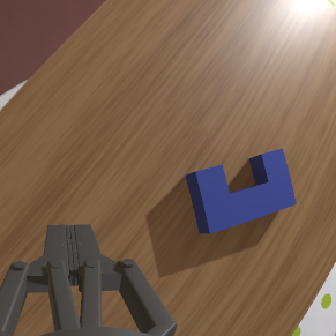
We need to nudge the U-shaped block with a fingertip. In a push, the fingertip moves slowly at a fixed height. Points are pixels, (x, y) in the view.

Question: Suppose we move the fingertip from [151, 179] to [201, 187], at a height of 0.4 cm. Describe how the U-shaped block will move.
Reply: It slides along with almost no turn.
